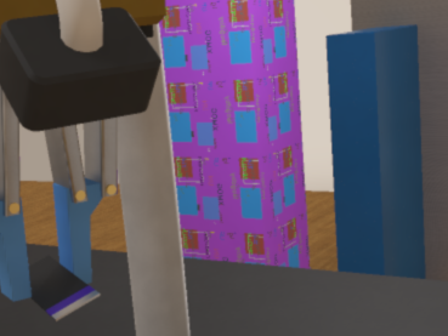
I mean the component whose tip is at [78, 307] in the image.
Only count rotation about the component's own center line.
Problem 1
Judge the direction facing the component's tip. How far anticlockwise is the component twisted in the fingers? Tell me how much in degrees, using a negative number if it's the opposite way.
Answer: 18
